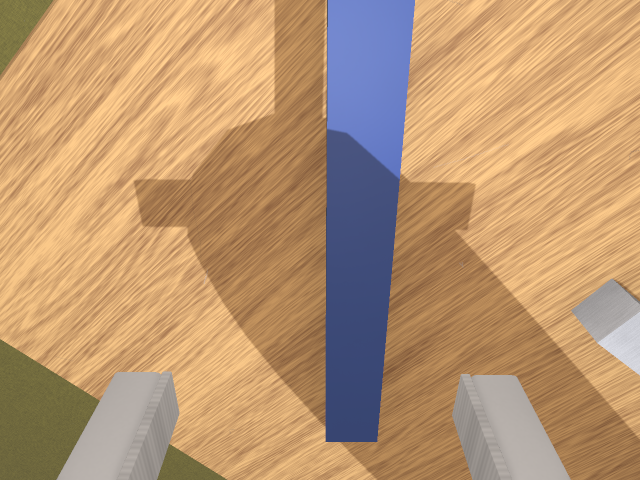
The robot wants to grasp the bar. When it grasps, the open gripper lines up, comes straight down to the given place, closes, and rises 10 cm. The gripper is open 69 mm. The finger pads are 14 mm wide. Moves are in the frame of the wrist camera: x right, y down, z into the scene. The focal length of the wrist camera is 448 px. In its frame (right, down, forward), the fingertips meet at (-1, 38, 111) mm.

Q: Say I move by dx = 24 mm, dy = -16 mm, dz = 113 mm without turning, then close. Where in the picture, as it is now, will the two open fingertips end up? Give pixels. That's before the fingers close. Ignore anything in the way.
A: (296, 283) and (434, 284)

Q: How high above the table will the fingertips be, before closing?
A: 28 mm

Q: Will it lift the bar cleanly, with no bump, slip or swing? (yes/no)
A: no
